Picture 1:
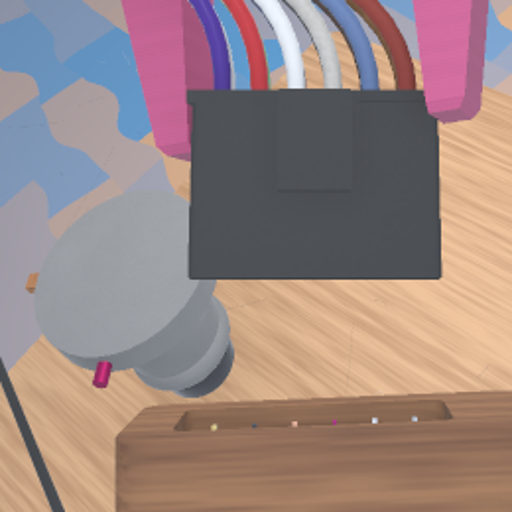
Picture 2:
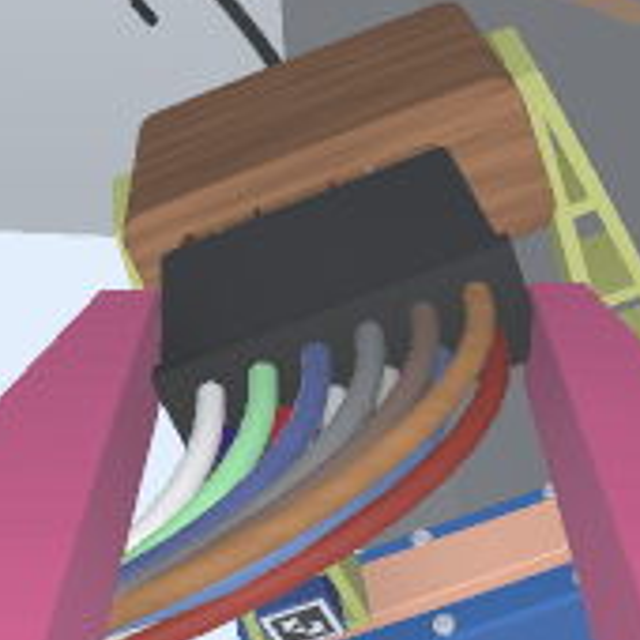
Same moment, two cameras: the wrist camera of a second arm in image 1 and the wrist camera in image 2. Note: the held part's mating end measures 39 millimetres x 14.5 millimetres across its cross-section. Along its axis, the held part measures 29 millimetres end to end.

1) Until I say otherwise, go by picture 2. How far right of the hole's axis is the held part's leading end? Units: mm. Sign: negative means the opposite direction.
-1
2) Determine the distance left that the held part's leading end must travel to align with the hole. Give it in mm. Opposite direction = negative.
-1
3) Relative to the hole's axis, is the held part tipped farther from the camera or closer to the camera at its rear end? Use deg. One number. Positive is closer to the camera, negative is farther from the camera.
0.1
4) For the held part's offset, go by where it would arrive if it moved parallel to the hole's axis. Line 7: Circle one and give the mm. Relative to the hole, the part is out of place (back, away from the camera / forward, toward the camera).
Forward, toward the camera, 8 mm
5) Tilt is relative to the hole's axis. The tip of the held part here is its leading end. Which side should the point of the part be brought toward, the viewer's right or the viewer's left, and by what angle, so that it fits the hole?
The viewer's right, 2.2°
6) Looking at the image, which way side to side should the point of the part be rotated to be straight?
Right
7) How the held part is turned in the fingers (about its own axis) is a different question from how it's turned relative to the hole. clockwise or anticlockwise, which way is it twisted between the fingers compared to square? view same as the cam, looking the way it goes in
anticlockwise
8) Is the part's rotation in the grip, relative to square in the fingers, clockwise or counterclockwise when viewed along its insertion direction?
Counterclockwise
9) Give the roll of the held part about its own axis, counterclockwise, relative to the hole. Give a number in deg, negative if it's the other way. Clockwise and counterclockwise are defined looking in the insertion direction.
-0.6
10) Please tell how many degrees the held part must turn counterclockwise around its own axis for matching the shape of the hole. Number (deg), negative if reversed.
0.6
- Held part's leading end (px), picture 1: [315, 276]
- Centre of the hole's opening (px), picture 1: [314, 414]
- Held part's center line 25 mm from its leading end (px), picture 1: [315, 119]
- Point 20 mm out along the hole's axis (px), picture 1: [309, 274]
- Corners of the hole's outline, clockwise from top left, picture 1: [186, 409], [442, 399], [455, 419], [170, 431]
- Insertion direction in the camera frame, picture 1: [0.04, 0.98, -0.20]
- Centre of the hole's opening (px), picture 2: [324, 233]
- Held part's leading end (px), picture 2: [320, 246]
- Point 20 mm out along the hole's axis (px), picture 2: [336, 300]
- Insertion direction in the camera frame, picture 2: [-0.10, -0.51, 0.85]
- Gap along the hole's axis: 19 mm
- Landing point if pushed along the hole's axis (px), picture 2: [310, 185]
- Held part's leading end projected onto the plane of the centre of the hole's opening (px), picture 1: [320, 404]
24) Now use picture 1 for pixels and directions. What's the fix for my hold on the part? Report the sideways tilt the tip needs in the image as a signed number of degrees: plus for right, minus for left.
2.2°
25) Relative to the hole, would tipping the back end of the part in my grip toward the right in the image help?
No
